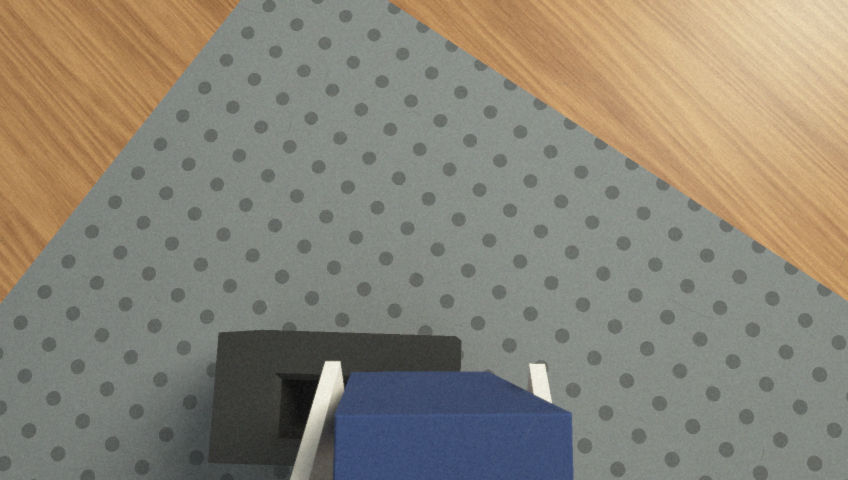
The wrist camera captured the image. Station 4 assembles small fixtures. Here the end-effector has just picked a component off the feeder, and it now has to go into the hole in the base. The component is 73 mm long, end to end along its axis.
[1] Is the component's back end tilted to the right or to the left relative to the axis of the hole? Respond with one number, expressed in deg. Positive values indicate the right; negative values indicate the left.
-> 6
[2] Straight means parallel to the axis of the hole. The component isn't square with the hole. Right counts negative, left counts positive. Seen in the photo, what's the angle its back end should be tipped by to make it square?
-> 6°
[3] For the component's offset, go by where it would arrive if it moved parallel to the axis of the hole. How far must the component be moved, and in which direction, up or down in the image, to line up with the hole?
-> 6.4 mm down
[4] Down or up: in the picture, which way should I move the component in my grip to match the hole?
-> down
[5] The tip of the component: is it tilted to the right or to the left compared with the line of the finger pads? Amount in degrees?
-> 9° left
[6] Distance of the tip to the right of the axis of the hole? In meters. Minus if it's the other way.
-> 0.0215
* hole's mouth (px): (351, 412)
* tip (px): (420, 394)
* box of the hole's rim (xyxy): [276, 379, 425, 444]
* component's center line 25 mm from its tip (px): (428, 408)
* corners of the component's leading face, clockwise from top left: (351, 371), (488, 371), (488, 417), (350, 418)
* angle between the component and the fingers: 38°
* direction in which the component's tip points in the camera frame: [-0.09, 0.13, 0.99]
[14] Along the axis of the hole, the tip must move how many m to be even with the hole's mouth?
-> Hard to tell when looking along the axis: roughly 0.0060 to 0.0250 m. A look from the side would help.
